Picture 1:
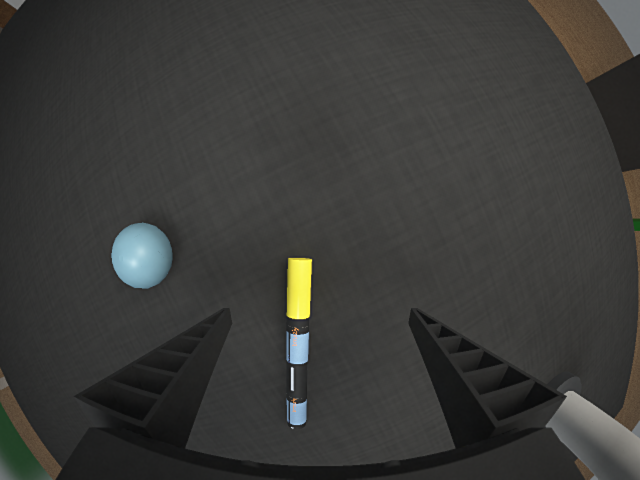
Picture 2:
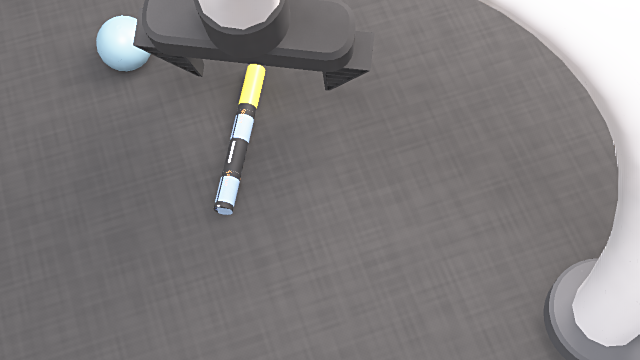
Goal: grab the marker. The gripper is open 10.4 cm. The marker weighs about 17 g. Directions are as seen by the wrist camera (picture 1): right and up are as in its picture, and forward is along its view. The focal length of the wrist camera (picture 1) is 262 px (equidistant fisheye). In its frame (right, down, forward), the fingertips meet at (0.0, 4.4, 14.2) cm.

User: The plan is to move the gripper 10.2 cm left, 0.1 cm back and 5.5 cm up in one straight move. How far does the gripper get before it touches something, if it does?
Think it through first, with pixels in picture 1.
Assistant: Path of the gripper's tip: (320, 318) to (156, 222)
Height above the table: 4.4 cm to 4.4 cm
After 7.0 cm, a finger hits the ball at (140, 264).
Answer: About 7.0 cm

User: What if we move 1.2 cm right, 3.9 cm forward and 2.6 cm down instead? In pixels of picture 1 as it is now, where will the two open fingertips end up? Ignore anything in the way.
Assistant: (266, 335) and (406, 333)

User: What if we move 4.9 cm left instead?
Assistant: (161, 309) and (324, 318)

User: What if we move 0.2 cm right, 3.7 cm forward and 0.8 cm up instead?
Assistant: (249, 291) and (395, 290)

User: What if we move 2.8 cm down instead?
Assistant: (234, 359) and (405, 359)
